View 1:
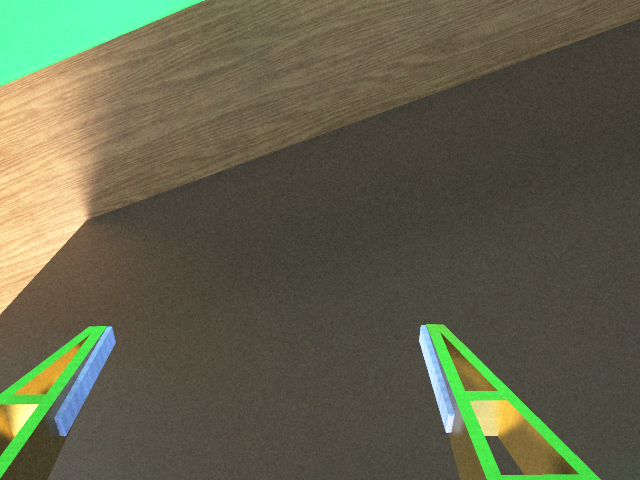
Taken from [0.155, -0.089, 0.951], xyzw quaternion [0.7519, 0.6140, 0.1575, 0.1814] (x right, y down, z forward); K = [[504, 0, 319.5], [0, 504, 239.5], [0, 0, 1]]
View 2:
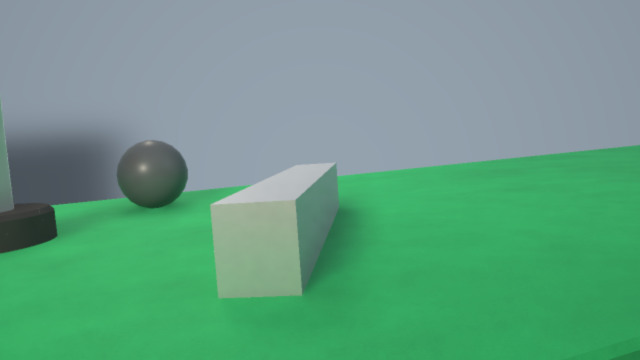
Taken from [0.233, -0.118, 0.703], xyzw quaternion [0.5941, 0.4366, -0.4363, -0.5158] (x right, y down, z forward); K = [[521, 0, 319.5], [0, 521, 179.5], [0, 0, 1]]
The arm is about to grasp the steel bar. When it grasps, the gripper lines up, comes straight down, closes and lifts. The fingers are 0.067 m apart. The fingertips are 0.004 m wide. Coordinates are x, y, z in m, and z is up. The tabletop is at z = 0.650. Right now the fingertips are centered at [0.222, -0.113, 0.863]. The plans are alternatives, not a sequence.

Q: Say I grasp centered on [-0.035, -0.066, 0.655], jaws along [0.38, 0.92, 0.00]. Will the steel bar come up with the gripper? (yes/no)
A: yes

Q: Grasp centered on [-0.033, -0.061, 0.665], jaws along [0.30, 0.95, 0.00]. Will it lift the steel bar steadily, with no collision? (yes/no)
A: yes
